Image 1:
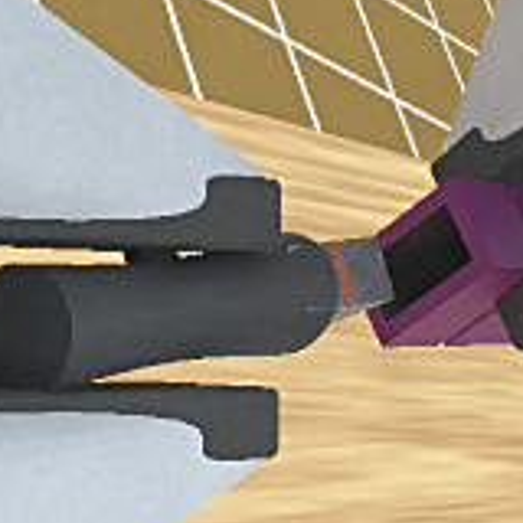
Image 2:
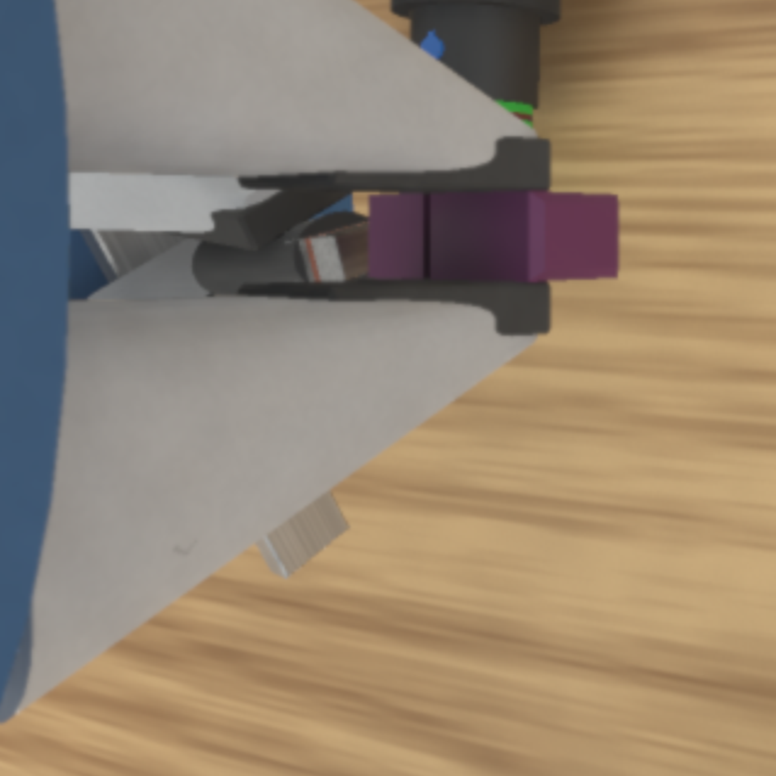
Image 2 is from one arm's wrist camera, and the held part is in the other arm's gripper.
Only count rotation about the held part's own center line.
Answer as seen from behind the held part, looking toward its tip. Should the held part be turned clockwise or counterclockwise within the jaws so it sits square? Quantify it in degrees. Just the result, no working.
Clockwise, 17°
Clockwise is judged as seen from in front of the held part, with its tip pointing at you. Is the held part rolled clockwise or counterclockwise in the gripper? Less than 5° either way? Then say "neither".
Clockwise
